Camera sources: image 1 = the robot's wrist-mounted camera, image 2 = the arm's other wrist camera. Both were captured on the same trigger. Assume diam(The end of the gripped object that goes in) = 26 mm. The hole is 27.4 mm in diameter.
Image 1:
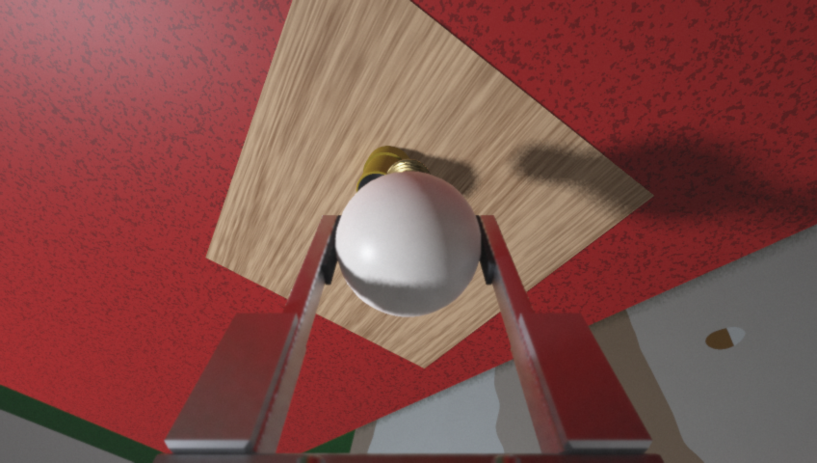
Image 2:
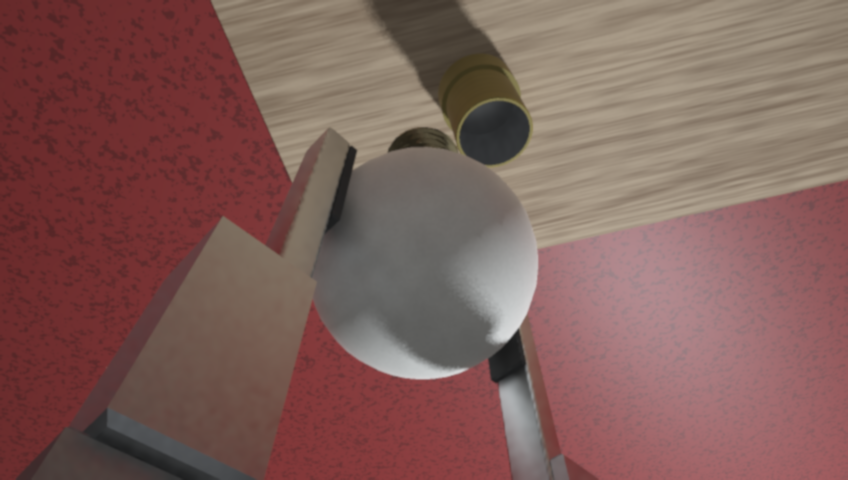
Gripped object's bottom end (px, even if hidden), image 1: (408, 179)
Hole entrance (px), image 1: (378, 193)
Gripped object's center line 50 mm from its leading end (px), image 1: (408, 230)
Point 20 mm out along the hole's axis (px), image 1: (371, 208)
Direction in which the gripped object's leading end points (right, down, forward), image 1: [0.00, -0.56, 0.83]
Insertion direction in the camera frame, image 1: [0.13, -0.57, 0.81]
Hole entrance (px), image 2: (494, 134)
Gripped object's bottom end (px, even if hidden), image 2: (422, 159)
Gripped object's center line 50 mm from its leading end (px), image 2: (422, 240)
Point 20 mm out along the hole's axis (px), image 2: (506, 161)
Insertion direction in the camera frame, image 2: [-0.10, -0.63, 0.77]
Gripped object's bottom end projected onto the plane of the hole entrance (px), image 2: (417, 134)
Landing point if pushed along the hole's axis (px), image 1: (412, 166)
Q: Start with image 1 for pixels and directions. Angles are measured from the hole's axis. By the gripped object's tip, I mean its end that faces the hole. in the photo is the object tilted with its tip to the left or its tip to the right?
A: left
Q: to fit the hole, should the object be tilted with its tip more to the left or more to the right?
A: right
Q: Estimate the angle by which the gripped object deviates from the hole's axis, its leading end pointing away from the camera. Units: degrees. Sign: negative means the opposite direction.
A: 3
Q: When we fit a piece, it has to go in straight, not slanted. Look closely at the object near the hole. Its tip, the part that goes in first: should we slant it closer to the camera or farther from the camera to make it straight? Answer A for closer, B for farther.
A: A
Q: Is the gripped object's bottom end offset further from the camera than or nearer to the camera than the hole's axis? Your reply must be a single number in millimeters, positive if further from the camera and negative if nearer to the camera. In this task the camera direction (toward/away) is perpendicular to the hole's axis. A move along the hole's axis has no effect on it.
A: -26.0
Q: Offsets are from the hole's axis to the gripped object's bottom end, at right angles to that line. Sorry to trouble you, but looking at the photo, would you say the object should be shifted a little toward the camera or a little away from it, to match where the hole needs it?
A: away
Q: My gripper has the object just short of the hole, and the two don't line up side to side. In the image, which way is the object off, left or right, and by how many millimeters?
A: Right, 13.8 mm
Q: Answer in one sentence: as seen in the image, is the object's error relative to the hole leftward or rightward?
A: Its error is rightward.
